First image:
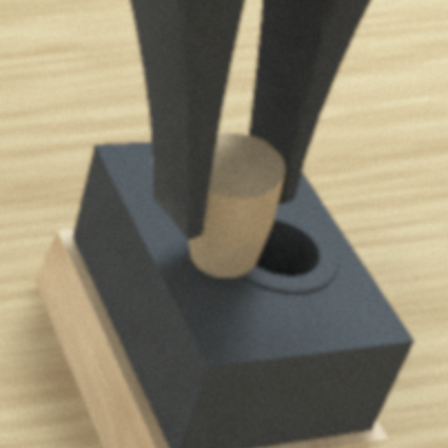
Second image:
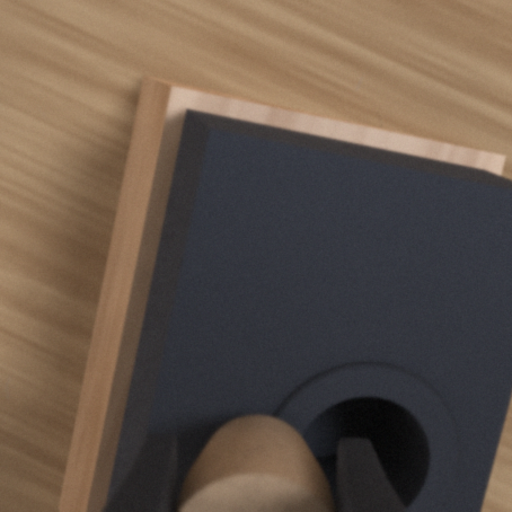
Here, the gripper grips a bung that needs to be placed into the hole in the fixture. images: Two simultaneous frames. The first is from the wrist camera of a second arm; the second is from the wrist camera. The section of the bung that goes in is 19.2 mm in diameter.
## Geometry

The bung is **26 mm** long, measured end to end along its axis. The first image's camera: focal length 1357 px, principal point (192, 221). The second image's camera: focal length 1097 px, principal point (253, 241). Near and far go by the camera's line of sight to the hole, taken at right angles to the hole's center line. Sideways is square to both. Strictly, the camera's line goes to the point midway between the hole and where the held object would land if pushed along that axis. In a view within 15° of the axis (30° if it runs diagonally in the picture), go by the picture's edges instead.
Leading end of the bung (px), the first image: (223, 253)
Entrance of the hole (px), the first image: (278, 246)
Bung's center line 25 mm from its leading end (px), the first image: (235, 169)
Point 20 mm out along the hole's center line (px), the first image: (303, 179)
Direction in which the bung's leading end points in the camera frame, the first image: [-0.08, 0.72, 0.69]
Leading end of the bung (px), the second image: (257, 466)
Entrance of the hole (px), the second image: (362, 463)
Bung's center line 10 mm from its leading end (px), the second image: (256, 497)
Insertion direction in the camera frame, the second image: [-0.16, -0.20, 0.97]
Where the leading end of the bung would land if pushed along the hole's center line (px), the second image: (255, 462)
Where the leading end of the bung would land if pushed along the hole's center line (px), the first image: (222, 258)

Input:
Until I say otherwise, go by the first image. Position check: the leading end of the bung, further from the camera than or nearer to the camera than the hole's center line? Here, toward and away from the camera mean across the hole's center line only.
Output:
Nearer

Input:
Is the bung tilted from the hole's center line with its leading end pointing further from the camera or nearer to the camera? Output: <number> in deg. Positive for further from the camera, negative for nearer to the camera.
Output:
7

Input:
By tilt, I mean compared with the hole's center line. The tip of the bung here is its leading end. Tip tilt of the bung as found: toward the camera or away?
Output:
As found, the tip is tilted 7° away from the camera.

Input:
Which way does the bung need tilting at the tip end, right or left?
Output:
Left
